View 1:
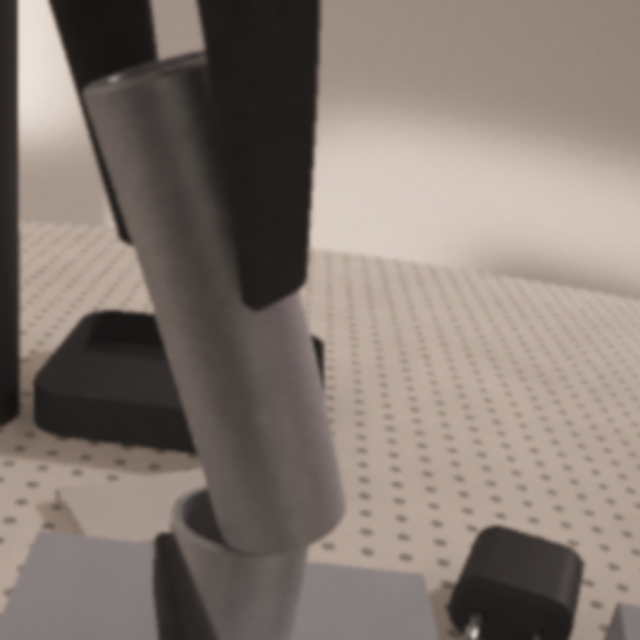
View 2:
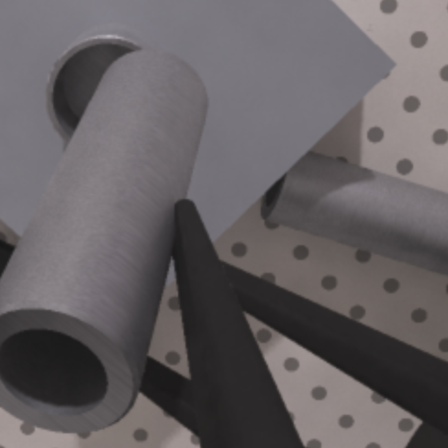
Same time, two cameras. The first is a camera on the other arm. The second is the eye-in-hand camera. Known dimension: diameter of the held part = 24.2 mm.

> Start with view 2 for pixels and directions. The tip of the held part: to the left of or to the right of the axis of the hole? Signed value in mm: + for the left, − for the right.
-10.3

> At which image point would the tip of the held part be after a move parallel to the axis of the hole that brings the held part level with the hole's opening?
(152, 97)

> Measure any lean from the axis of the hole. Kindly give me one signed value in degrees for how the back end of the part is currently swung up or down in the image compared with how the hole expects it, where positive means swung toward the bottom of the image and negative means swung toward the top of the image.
+17.1°

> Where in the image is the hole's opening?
(106, 98)

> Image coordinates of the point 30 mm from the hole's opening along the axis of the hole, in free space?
(98, 124)

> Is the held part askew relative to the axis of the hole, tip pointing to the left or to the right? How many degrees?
right, 9.2°

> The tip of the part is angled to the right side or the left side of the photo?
It is angled to the right side.

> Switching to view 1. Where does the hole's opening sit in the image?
(242, 515)

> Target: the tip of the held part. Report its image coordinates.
(282, 514)

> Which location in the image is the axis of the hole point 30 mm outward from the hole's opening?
(258, 372)

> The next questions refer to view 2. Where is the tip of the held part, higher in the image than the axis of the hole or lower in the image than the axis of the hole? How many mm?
higher, 0.4 mm

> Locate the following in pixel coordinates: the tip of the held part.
(152, 101)

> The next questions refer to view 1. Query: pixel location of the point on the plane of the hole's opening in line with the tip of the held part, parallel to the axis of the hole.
(279, 539)

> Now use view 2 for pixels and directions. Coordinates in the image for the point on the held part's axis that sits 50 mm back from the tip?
(103, 233)

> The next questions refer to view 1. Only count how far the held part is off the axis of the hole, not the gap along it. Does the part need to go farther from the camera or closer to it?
Farther from the camera, by 6.9 mm.
